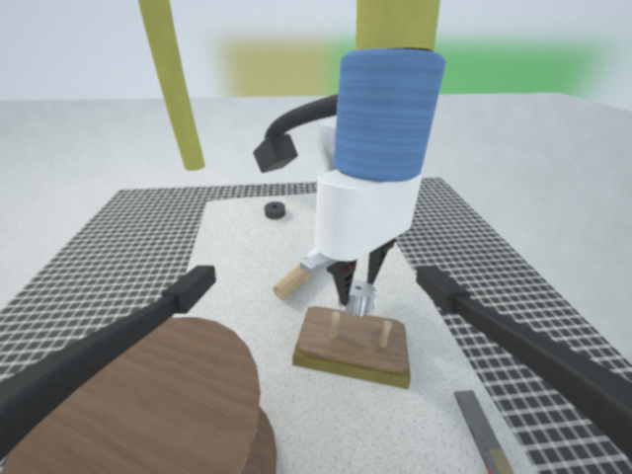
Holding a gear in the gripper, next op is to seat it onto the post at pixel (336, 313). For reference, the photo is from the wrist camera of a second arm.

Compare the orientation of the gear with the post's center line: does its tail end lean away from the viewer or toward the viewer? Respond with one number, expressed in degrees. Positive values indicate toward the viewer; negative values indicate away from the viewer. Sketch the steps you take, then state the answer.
Leading end at (355, 305)
10 mm back along its center line: (357, 295)
If it were straight, that would be at (356, 297)
The difference has a component of 1.2 px away from the viewer
At about 0.74 px/mm, that's 1.2 / 0.74 = 1.6 mm
Its tail end leans asin(1.6 / 10) = 9° that way, so its leading end points toward the viewer
So: -9

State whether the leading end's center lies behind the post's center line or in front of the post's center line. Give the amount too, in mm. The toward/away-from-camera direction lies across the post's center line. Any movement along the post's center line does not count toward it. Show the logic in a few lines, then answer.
Leading end at (355, 305), post at (336, 313)
Gap along the axis ≈ 3.6 mm
Pushed straight on, it lands at (355, 308)
Its miss has a component of 8.2 px away from the viewer
Scale that way ≈ 0.79 px/mm
Offset = 8.2 / 0.79 = 10.4 mm
So: behind, 10.4 mm

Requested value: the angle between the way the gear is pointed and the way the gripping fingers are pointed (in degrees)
10°

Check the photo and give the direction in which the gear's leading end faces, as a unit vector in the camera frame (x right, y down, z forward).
[-0.08, 0.94, 0.32]
